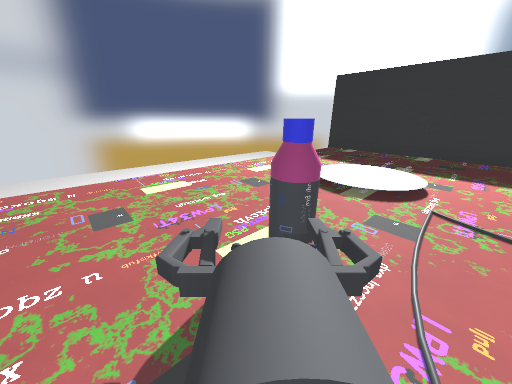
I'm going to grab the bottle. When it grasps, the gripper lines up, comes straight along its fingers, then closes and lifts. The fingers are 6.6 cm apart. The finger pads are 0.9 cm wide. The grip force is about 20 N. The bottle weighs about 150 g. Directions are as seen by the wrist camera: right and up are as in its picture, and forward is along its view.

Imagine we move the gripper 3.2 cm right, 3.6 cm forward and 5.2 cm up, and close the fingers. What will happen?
It's held firmly, and lifts cleanly.

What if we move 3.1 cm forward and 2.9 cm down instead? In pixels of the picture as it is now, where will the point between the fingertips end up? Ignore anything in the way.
[263, 249]

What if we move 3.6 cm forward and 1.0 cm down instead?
[263, 227]

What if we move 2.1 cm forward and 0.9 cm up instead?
[263, 209]

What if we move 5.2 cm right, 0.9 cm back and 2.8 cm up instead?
[335, 187]

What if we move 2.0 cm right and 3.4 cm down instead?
[290, 266]

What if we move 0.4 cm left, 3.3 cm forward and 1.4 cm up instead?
[259, 202]

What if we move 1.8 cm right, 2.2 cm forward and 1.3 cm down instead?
[283, 234]

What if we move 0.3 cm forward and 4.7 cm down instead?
[264, 281]
